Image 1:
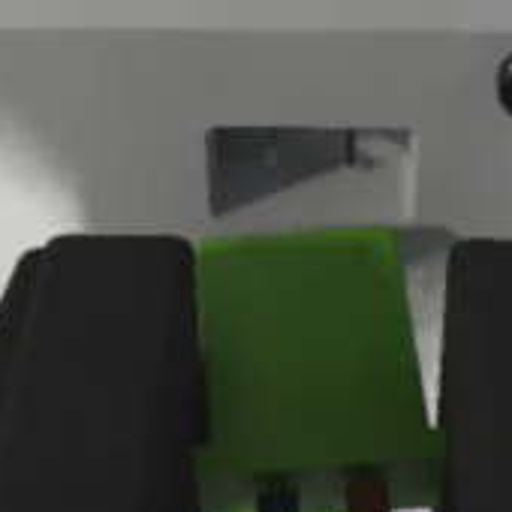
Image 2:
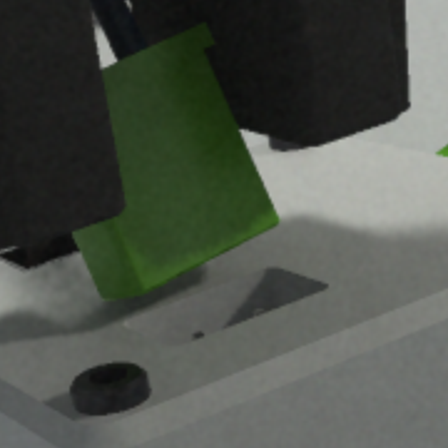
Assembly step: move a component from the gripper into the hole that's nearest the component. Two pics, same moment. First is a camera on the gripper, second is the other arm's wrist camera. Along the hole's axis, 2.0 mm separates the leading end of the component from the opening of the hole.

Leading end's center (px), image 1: (295, 258)
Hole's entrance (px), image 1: (311, 175)
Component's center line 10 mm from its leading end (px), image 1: (309, 380)
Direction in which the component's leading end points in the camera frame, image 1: [-0.09, -0.76, 0.64]
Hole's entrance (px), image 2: (225, 304)
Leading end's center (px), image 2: (191, 262)
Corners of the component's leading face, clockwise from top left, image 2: (99, 302), (238, 231), (285, 222), (140, 297)
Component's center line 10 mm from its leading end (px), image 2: (143, 156)
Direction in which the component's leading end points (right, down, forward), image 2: [0.41, 0.91, 0.03]
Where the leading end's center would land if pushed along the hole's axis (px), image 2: (195, 284)
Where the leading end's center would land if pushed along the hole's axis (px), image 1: (296, 240)

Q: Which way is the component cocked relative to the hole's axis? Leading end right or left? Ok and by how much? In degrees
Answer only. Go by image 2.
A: 14 degrees right

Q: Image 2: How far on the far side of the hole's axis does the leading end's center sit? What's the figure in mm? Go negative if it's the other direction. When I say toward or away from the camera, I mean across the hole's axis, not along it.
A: 6

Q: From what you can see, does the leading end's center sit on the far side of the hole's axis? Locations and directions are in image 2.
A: Yes

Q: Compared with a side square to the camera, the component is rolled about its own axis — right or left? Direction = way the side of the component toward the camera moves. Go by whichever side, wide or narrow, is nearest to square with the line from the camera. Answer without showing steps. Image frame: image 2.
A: Right

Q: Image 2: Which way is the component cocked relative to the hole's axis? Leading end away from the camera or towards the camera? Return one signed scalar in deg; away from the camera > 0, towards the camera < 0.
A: -11

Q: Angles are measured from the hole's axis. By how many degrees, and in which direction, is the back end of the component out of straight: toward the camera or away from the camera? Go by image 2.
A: 11°, away from the camera

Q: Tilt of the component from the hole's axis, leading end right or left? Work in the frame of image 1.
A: Left

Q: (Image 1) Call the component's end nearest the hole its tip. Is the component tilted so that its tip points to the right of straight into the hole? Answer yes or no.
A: no

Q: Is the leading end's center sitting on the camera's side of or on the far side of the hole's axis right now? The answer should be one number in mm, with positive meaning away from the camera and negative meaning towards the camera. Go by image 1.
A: 7
